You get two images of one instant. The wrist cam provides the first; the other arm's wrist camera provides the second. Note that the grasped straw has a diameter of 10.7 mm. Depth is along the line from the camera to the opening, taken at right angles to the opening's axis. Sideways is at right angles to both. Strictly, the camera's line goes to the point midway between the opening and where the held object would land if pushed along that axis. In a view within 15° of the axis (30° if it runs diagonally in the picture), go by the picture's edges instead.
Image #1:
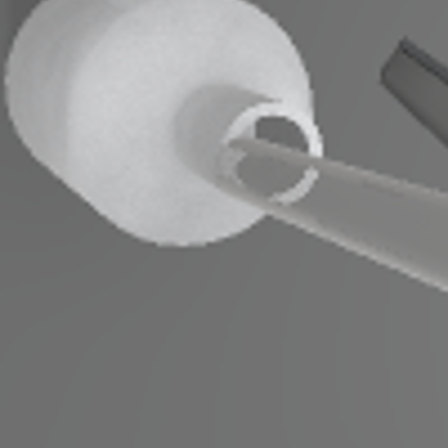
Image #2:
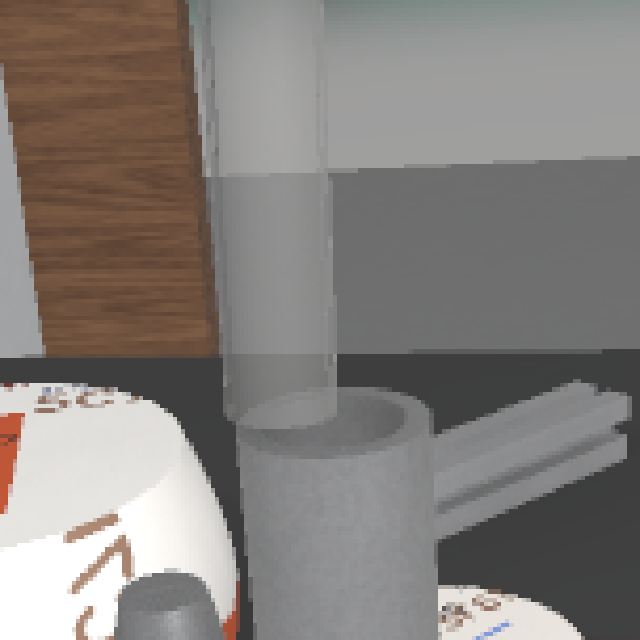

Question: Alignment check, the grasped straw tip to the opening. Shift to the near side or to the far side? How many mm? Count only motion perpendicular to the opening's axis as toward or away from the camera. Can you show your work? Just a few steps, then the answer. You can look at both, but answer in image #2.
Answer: Image #2: leading end at (281, 411), opening at (332, 420)
Image #1: leading end at (243, 167), opening at (271, 155)
Let g be the gap along the axis, d the offset away from image #2's camera, and s the offset to the right in image #2
s ≈ -4.8 mm
In image #2 it looks 1.2 mm out along the axis: 0.93 g + 0.36 d + 0.01 s = 1.2
In image #1 it looks -3.4 mm out along the axis: 0.35 g - 0.89 d + 0.29 s = -3.4
Solving: g = 0.4 mm, d = 2.4 mm
Answer: Near side, 2.4 mm

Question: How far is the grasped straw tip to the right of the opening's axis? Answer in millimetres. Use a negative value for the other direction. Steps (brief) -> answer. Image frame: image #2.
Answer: Leading end at (281, 411), opening at (332, 420)
Gap along the axis ≈ 0.4 mm
Pushed straight in, it lands at (282, 415)
Its miss has a component of 50.2 px left
Scale that way ≈ 10.57 px/mm
Offset = 50.2 / 10.57 = 4.7 mm
Answer: -4.7

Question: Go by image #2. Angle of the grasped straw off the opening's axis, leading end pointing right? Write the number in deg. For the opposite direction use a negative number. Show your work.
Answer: Leading end at (281, 411)
30 mm back along its center line: (264, 86)
If it were straight, that would be at (256, 89)
The difference has a component of 8.8 px right
At about 11.45 px/mm, that's 8.8 / 11.45 = 0.8 mm
Its rear end leans asin(0.8 / 30) = 2° that way, so its leading end points left
Answer: -2

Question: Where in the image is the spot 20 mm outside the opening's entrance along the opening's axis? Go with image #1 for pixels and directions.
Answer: (311, 174)

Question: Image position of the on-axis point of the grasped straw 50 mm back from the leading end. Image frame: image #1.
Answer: (347, 205)

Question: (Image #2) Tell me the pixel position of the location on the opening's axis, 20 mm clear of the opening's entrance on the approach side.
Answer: (319, 209)

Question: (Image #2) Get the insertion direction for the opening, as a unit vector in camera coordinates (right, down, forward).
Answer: [0.10, 0.91, 0.41]

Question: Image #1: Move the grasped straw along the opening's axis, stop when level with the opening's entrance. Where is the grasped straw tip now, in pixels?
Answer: (243, 167)

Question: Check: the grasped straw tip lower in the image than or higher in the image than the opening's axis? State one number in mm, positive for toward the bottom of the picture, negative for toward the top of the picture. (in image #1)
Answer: 3.8
